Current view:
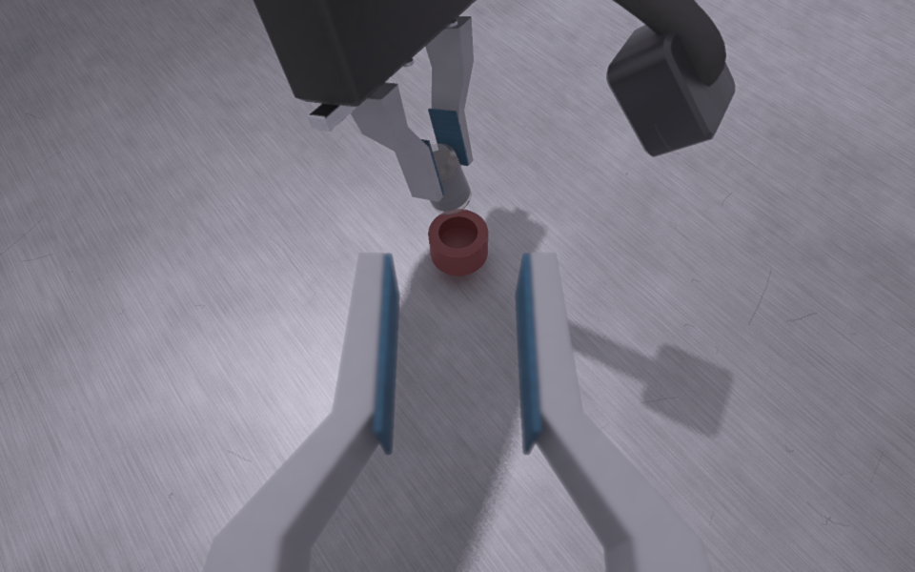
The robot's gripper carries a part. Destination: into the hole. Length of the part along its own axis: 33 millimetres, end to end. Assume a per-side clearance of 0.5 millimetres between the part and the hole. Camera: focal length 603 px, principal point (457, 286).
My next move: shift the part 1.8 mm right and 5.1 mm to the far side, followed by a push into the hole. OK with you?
No. Swing the part's top 14° right, pivoting on its leading end. Then make that move, and push it straight in.
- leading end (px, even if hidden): (452, 200)
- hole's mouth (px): (458, 232)
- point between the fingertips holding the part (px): (443, 178)
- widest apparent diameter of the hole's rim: 39 px
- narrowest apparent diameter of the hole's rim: 32 px
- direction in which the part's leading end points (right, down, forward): [0.28, 0.49, 0.82]
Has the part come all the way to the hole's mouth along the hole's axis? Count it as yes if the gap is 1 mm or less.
no
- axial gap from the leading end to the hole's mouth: 34.9 mm
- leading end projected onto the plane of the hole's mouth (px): (455, 239)
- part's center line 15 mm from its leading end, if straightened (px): (451, 180)
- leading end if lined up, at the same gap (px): (455, 192)
